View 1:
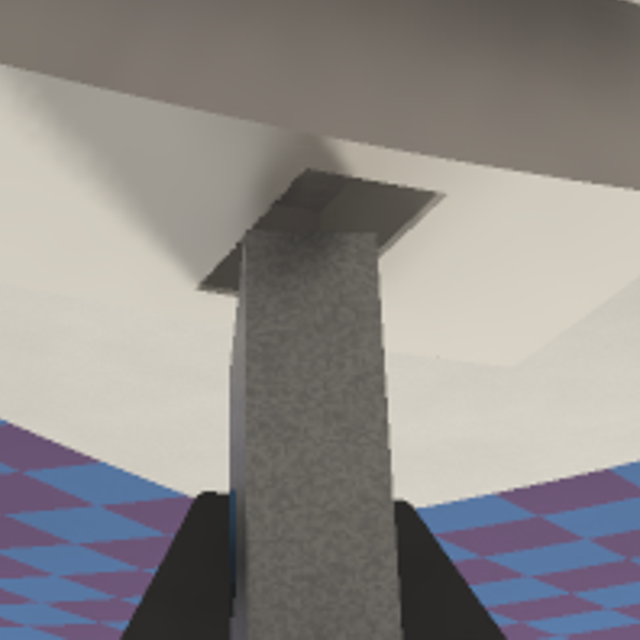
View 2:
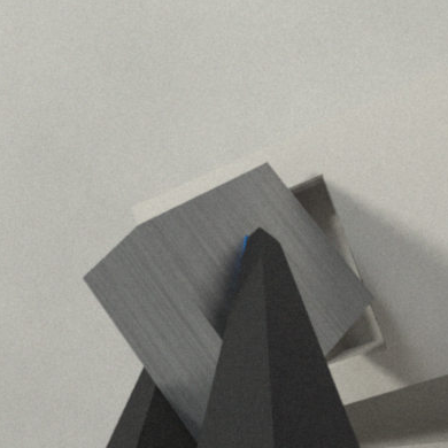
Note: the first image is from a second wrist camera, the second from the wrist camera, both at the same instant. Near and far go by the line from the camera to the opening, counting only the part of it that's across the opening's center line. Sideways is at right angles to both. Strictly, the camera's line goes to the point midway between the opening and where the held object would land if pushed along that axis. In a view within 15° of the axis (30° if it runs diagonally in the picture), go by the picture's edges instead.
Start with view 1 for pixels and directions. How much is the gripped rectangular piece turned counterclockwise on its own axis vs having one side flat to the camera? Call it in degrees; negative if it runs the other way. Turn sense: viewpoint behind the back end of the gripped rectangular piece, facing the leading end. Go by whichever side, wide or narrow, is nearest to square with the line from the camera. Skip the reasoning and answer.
-5
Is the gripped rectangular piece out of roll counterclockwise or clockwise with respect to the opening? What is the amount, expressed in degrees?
Counterclockwise, 17°
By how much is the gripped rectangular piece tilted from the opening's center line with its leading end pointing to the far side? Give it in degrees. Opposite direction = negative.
+8
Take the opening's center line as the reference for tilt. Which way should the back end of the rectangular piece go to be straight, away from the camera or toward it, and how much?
Away from the camera, 8 degrees.
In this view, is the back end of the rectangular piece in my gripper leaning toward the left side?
No
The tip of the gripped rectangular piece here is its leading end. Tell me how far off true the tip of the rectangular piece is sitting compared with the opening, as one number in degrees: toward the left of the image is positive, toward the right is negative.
2°
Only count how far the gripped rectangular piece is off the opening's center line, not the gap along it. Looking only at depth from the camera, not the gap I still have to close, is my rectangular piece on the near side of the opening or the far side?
It's on the far side.
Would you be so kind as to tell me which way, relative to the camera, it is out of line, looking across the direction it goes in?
Away from the camera
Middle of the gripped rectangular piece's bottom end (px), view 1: [298, 308]
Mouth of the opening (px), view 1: [313, 246]
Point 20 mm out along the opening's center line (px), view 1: [310, 427]
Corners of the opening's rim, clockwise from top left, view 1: [307, 171], [441, 195], [318, 308], [199, 288]
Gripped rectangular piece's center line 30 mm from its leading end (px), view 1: [305, 572]
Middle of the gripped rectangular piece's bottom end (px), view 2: [295, 249]
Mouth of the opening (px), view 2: [320, 272]
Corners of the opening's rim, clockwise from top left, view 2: [260, 202], [321, 177], [384, 347], [318, 368]
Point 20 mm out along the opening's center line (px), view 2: [268, 294]
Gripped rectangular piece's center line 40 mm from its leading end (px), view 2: [183, 335]
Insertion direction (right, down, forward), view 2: [0.45, 0.09, 0.89]
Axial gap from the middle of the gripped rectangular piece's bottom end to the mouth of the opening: 5.0 mm
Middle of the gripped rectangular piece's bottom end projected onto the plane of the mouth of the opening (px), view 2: [307, 244]
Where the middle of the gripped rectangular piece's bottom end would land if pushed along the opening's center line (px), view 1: [299, 265]
